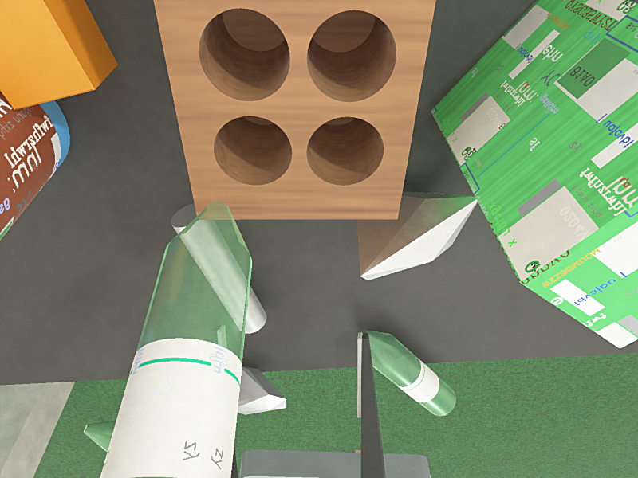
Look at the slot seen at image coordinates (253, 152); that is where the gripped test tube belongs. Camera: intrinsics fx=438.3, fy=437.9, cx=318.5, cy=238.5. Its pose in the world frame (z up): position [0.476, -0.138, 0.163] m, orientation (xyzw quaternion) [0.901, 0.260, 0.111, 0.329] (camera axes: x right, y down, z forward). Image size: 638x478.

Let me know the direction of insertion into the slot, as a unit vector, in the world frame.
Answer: [0.00, 0.00, -1.00]
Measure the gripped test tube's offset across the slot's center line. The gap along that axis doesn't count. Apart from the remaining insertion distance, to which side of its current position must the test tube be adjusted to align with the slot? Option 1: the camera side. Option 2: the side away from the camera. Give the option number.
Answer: 1
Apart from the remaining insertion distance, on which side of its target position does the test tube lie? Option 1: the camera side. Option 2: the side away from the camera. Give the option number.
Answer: 2
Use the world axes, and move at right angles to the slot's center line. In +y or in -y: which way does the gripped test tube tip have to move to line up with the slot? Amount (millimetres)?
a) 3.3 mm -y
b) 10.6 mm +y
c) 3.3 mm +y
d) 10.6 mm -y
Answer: b
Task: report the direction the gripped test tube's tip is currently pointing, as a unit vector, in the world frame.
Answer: [-0.06, 0.10, -0.99]
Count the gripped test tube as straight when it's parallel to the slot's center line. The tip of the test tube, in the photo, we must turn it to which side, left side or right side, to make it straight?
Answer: right
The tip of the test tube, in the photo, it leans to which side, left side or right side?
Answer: left
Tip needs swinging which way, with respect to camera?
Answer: Away from the camera.
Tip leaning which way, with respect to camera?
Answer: Toward the camera.
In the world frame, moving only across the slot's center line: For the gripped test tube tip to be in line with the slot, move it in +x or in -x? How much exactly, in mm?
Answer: +x, 3.5 mm
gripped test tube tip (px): (219, 207)
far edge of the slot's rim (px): (246, 184)
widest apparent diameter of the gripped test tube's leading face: 20 px
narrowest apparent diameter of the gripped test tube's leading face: 14 px
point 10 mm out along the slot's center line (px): (250, 170)
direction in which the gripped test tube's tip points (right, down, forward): [-0.03, -0.73, 0.68]
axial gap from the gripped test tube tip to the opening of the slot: 18.2 mm
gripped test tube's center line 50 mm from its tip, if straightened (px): (182, 362)
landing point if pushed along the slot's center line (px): (227, 173)
